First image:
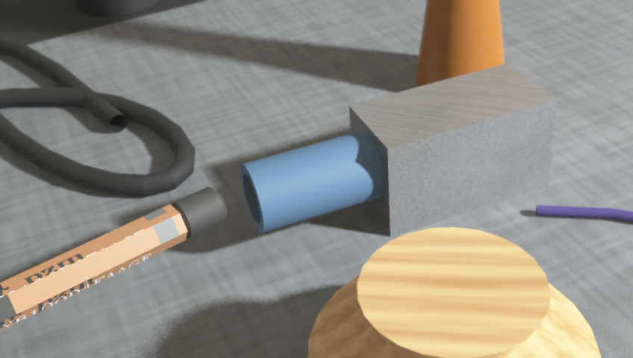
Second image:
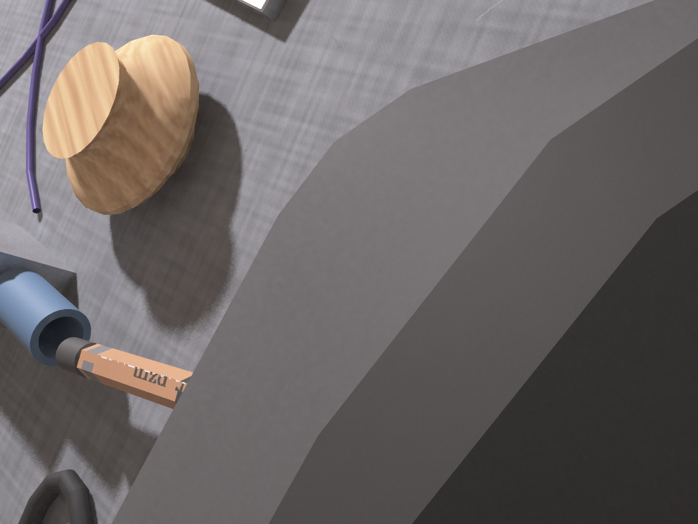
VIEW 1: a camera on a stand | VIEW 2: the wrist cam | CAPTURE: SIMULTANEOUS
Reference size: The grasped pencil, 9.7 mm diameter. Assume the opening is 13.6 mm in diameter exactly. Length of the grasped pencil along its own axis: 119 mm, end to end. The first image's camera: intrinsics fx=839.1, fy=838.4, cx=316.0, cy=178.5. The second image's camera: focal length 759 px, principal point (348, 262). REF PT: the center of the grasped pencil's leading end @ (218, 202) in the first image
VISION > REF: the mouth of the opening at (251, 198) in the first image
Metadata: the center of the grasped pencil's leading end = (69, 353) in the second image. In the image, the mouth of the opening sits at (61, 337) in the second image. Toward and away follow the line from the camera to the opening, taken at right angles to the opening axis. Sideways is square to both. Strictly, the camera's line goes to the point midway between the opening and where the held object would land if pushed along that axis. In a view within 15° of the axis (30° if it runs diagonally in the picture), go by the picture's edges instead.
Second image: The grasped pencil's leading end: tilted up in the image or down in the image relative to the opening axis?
Down
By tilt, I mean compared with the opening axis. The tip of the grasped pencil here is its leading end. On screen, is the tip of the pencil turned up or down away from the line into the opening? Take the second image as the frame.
down
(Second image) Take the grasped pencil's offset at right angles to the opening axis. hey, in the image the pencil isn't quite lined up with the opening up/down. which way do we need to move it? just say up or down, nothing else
up
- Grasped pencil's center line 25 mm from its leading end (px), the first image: (130, 244)
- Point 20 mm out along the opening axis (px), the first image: (175, 220)
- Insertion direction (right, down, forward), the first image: [0.93, -0.27, 0.26]
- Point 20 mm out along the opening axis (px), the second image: (92, 368)
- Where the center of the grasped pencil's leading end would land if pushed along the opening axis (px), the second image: (57, 341)
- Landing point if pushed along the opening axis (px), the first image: (249, 193)
